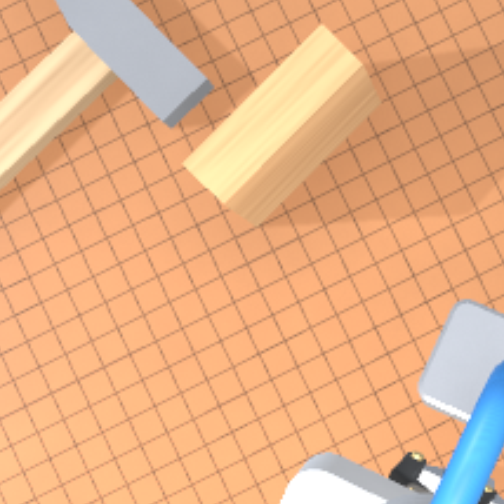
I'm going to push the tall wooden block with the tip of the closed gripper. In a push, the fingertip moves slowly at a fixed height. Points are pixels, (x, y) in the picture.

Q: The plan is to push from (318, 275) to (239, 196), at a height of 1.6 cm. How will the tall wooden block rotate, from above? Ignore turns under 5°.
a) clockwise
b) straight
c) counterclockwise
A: a
